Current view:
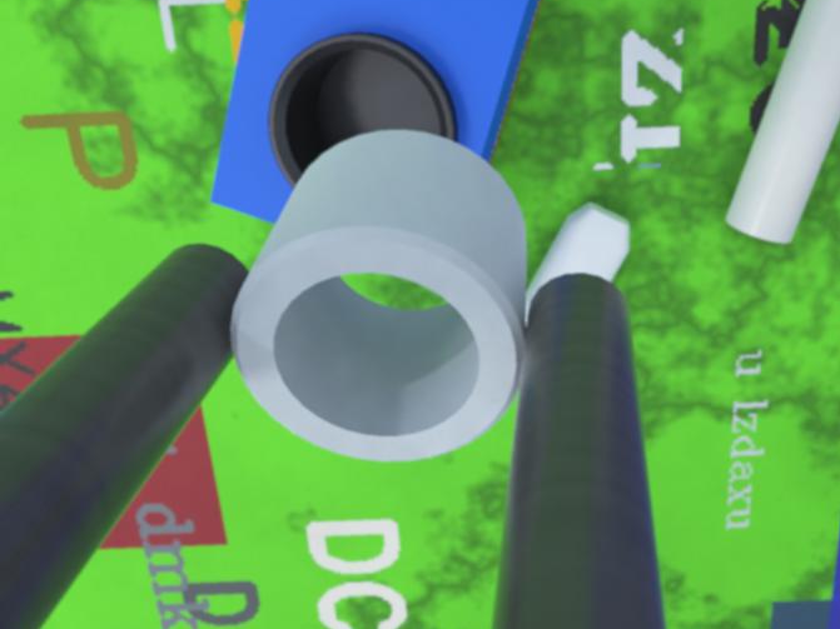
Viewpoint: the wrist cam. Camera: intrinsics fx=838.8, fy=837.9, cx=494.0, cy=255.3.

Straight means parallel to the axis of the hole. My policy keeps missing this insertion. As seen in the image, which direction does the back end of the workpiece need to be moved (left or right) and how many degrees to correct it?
Left, 6 degrees

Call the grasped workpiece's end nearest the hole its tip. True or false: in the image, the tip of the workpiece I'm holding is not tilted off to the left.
False

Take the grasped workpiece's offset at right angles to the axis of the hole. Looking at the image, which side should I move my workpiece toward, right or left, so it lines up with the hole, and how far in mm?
Left, 26.1 mm

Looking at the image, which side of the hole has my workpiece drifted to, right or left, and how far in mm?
Right, 26.1 mm

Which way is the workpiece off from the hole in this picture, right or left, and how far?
Right, 26.1 mm

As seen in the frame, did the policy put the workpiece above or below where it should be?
Below

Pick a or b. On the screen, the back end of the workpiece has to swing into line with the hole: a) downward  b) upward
b

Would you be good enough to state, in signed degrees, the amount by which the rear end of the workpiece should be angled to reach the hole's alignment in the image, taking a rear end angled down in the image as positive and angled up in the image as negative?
-13°

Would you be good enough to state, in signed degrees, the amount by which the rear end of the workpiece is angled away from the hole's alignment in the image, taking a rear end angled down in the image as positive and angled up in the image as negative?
+13°
